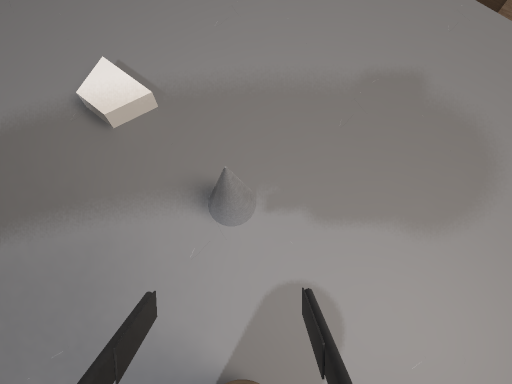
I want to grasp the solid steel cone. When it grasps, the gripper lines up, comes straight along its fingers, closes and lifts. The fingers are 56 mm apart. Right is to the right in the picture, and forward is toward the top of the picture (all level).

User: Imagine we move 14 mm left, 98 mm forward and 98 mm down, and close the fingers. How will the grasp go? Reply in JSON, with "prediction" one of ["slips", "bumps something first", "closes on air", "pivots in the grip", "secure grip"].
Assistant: {"prediction": "secure grip"}

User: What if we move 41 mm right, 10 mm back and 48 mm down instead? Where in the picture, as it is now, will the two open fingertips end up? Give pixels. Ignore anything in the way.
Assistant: (262, 332) and (372, 329)

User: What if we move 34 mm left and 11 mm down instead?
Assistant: (83, 305) and (217, 303)

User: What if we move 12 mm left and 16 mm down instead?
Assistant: (139, 306) and (269, 304)

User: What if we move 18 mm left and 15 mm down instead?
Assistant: (125, 306) and (256, 303)

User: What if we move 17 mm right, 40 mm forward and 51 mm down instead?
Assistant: (218, 237) and (316, 235)

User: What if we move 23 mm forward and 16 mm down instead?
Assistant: (172, 253) and (294, 250)

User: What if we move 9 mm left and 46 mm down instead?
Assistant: (163, 311) and (272, 308)
